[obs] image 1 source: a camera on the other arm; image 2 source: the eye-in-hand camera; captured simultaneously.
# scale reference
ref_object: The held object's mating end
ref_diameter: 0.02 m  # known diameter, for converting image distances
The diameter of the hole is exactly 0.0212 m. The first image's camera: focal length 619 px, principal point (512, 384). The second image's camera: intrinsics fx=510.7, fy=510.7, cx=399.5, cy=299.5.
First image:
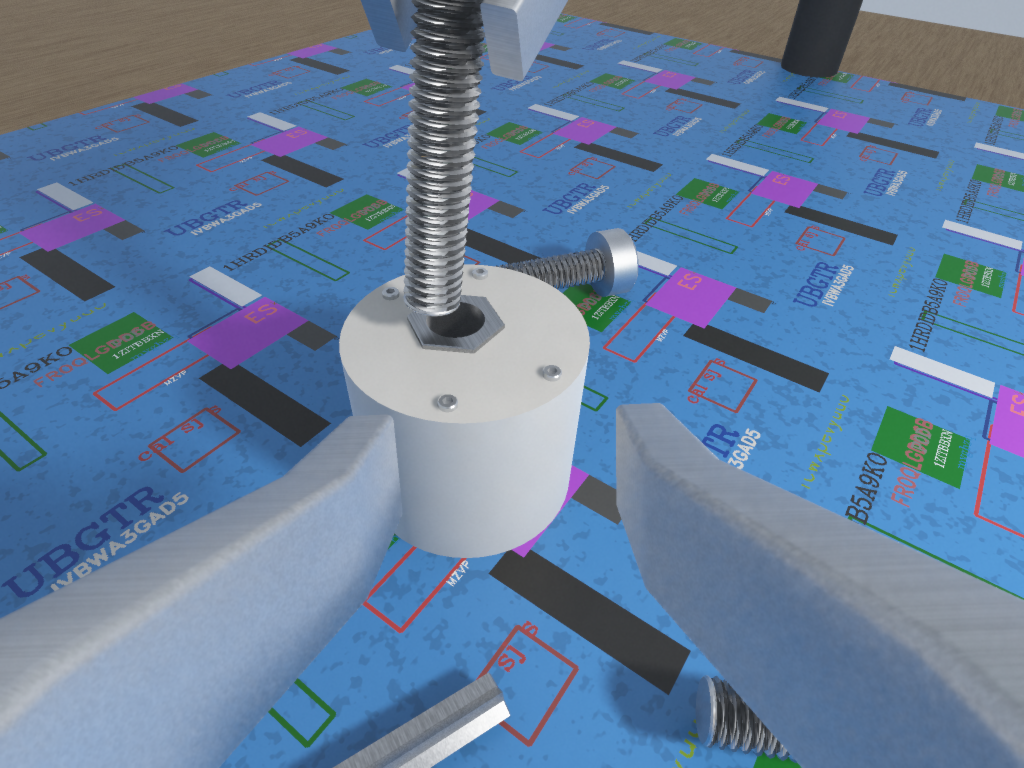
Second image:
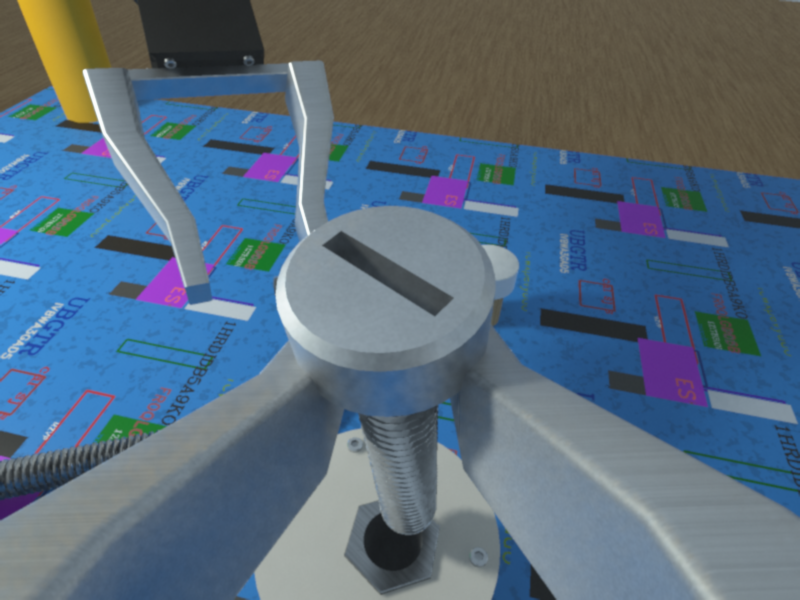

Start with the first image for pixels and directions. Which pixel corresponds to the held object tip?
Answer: (431, 301)
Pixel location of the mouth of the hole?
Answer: (455, 319)
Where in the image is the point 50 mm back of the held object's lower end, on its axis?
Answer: (441, 156)
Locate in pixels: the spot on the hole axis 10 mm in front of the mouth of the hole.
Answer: (454, 296)
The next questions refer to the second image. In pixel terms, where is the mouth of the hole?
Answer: (393, 539)
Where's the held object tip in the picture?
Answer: (408, 506)
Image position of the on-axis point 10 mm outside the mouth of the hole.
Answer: (393, 527)
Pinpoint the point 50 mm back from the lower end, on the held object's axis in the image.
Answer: (402, 446)
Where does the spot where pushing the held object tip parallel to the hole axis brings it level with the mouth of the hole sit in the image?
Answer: (407, 519)
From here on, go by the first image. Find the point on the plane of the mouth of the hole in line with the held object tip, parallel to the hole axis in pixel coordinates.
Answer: (433, 326)
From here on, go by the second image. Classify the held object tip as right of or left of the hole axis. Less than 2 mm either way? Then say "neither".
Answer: right
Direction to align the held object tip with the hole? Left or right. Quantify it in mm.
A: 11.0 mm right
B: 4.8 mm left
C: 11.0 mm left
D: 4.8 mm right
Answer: B
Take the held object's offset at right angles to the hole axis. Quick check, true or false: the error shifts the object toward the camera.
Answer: False
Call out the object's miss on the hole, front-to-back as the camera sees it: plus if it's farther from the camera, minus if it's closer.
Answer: +7.3 mm
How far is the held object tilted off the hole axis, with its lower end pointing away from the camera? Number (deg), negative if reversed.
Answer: 6
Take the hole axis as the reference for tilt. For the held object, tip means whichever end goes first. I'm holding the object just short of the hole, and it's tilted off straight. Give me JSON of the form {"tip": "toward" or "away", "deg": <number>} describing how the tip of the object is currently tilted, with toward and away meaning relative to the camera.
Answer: {"tip": "away", "deg": 6}
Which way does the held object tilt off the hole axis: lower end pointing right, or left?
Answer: right
